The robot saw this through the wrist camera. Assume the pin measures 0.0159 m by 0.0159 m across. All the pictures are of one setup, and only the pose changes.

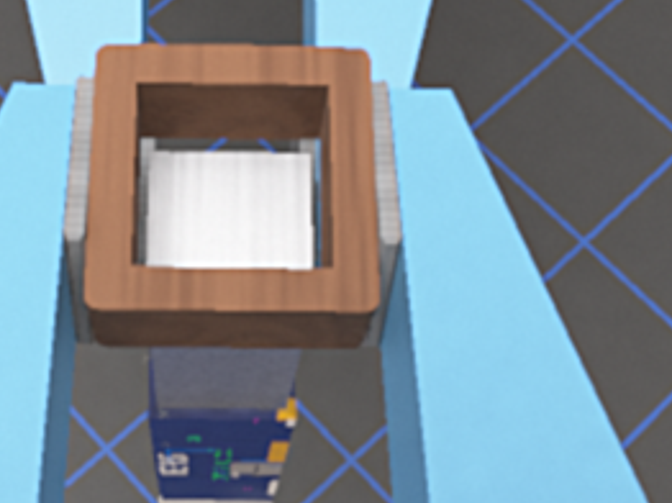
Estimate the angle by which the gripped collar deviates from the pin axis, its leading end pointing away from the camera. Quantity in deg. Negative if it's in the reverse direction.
0
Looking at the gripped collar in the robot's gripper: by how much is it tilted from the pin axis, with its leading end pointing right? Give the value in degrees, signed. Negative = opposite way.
0
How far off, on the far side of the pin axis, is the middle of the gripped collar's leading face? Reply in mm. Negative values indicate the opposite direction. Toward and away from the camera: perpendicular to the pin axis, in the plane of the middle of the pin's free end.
0

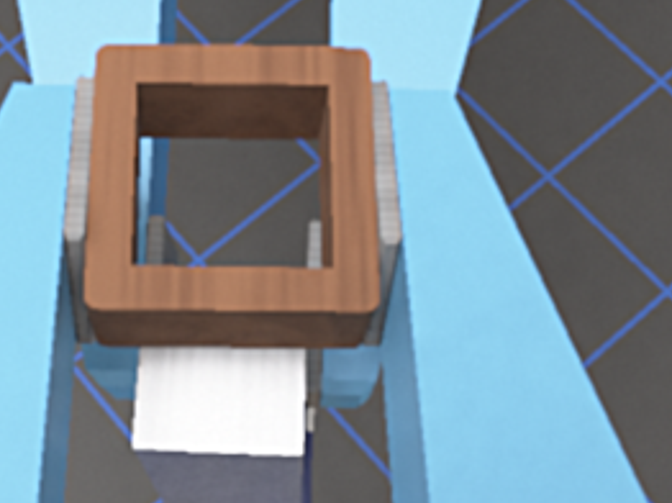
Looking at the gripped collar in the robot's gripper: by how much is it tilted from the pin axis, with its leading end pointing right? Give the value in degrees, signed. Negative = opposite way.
-4
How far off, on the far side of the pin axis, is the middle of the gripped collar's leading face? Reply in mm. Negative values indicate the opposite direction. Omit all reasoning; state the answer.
13
